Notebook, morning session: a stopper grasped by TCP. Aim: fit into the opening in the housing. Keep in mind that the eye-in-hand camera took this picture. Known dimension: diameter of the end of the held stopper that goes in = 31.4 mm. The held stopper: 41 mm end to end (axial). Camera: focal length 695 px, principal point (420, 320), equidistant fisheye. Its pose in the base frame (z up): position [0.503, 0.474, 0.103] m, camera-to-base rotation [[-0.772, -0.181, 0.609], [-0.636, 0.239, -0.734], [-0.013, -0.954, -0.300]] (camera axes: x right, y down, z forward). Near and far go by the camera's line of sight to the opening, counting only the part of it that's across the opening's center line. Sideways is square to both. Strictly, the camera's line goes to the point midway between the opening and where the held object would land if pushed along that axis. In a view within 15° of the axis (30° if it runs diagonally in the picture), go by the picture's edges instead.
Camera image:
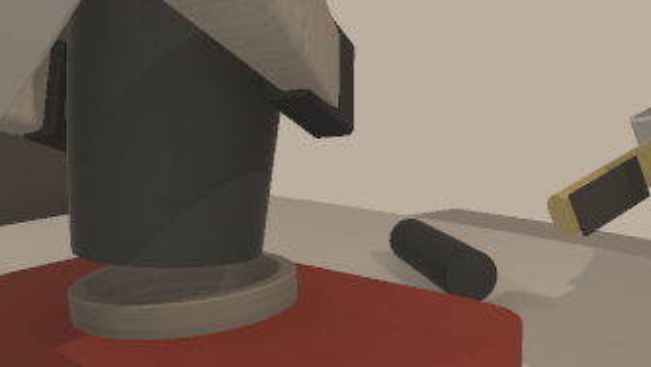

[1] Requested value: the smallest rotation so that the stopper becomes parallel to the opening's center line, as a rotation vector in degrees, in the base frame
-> [-6, 3, 0]
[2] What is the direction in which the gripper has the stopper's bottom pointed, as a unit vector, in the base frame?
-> [0.05, 0.10, -0.99]
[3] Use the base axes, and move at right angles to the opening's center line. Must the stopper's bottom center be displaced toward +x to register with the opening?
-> yes
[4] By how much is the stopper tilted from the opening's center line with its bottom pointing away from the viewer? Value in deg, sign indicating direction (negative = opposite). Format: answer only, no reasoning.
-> 0
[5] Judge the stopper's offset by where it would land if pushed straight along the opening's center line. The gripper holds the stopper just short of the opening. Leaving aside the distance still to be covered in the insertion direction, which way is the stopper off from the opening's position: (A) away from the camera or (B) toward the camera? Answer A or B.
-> B
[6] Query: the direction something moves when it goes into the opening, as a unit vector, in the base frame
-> [0.00, 0.00, -1.00]
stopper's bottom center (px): (167, 248)
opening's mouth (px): (181, 273)
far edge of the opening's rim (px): (178, 254)
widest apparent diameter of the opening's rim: 200 px
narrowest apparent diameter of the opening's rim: 44 px
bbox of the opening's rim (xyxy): [82, 252, 280, 301]
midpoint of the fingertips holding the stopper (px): (217, 104)
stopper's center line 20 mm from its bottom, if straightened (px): (157, 112)
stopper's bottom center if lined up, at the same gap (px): (177, 239)
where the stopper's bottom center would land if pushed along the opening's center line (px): (170, 284)
